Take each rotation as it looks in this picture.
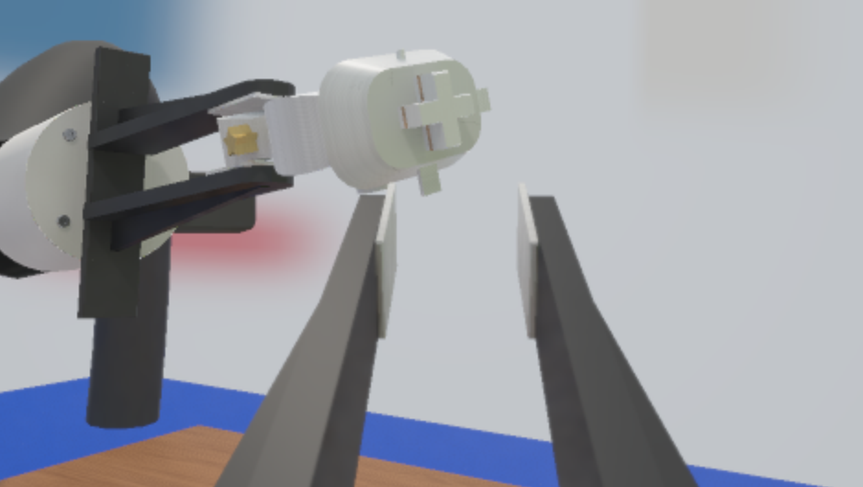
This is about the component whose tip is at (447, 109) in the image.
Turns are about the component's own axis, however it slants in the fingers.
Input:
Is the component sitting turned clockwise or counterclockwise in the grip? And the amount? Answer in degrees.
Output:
counterclockwise, 16.2°

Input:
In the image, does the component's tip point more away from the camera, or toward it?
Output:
toward
